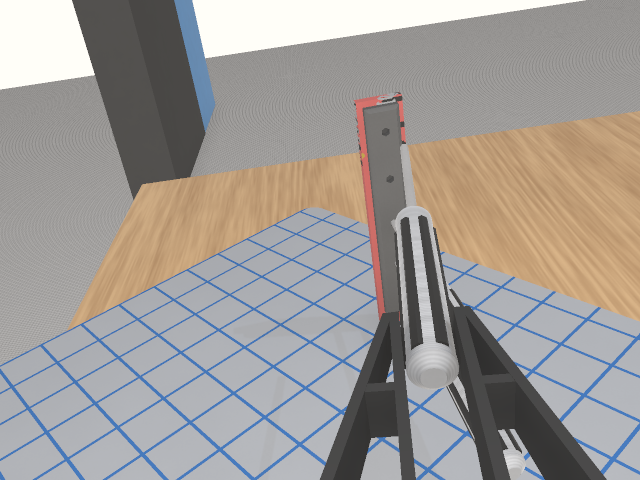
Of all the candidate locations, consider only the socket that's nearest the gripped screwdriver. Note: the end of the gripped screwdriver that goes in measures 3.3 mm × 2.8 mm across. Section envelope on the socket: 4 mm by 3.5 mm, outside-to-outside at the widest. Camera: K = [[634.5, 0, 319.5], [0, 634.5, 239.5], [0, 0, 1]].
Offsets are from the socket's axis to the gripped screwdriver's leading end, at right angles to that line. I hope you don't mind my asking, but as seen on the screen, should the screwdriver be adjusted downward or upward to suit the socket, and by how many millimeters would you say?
Downward, 2.8 mm
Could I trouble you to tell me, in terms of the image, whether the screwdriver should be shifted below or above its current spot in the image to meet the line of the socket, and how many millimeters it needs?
Below, 2.8 mm
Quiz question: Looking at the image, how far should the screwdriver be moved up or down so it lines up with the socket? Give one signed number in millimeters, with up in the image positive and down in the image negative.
-2.8 mm
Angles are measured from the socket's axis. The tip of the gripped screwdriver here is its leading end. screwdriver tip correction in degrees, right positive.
-13
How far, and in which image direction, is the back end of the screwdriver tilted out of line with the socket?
13° to the left
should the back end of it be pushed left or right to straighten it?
right
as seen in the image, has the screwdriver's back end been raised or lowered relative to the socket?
it's been lowered.
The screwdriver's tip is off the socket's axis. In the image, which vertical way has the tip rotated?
Up
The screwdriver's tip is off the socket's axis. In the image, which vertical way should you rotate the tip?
Down
